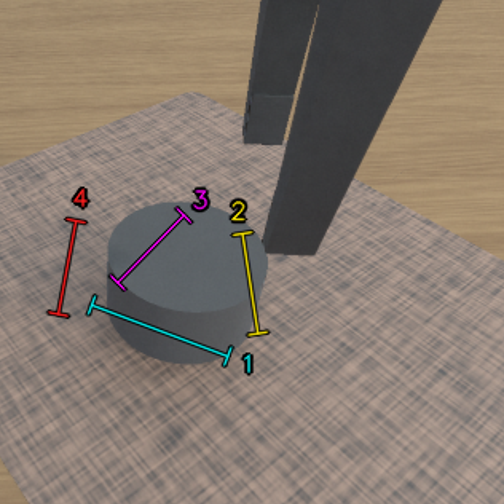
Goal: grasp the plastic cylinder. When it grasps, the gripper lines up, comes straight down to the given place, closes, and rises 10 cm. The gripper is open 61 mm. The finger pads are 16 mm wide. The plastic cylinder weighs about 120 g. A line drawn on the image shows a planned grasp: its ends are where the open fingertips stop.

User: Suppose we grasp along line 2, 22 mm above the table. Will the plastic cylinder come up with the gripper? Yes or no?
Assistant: No
